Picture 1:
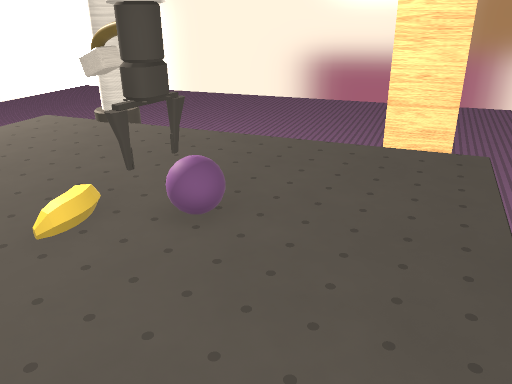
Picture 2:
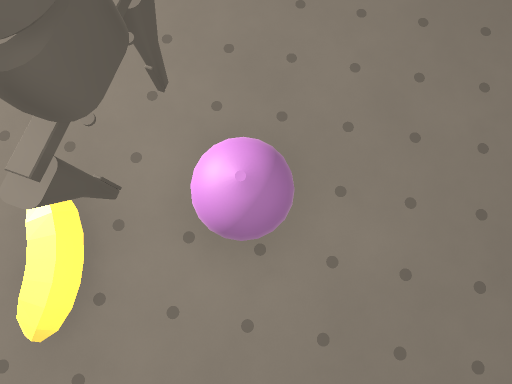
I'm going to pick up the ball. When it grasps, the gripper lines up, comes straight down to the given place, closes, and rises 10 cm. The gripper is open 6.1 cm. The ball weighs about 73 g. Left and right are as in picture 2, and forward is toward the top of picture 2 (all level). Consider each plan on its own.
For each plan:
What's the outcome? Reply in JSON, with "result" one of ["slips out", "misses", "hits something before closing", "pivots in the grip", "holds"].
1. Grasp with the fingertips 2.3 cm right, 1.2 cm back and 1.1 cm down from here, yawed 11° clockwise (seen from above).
{"result": "misses"}
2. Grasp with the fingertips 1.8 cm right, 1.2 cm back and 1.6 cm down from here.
{"result": "misses"}
